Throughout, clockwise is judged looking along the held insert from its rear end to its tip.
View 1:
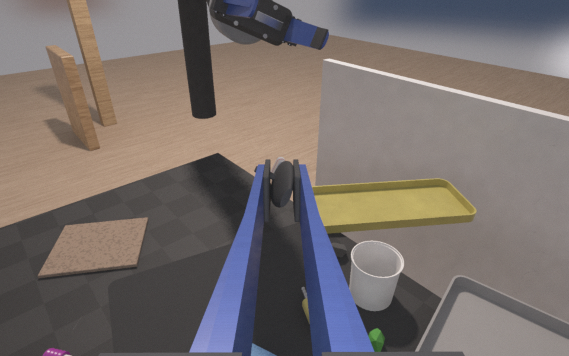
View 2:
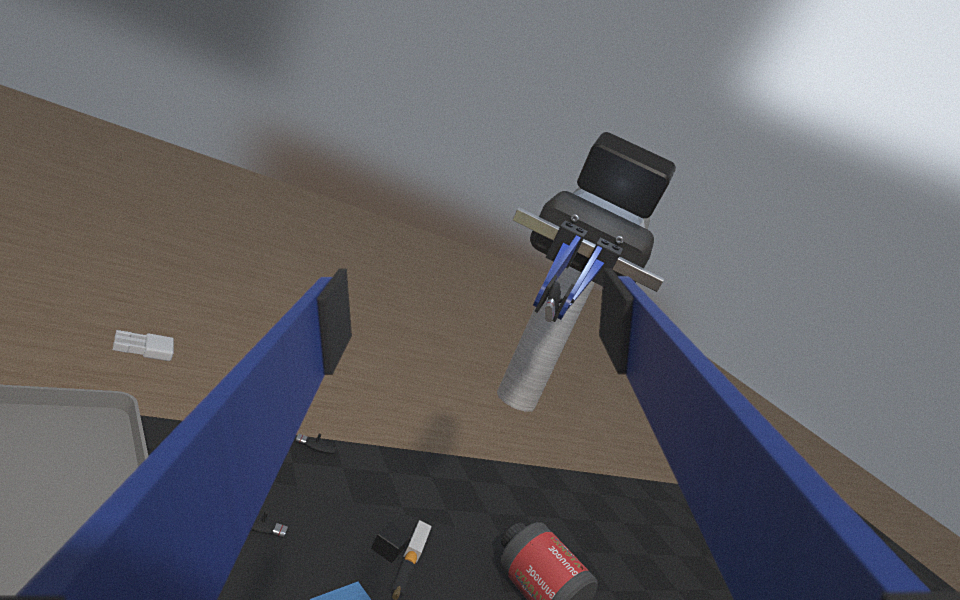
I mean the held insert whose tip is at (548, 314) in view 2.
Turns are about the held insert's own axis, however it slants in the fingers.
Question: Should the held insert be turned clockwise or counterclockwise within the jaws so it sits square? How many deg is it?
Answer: Counterclockwise, 26°
